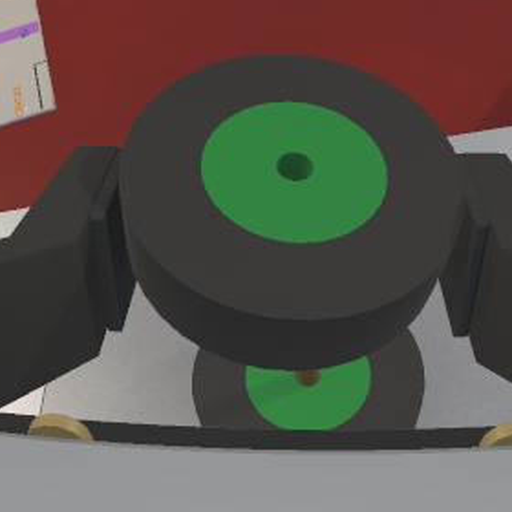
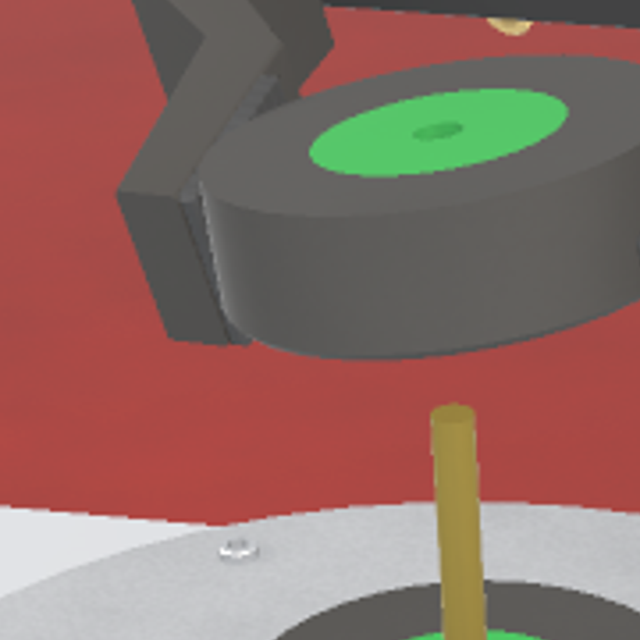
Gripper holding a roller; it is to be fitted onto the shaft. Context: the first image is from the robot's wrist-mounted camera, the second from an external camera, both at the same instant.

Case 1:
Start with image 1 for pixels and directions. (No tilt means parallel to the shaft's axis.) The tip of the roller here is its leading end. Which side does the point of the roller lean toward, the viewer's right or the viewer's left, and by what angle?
The viewer's left, 8°

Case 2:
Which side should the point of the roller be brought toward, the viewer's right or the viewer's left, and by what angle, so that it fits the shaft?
The viewer's right, 8°

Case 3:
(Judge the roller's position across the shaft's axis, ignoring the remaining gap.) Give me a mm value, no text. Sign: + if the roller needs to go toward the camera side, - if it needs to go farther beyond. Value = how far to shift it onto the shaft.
1

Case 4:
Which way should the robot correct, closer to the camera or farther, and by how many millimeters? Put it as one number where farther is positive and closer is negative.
-1 mm

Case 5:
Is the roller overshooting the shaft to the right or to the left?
left

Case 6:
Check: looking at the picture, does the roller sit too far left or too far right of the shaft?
Too far left
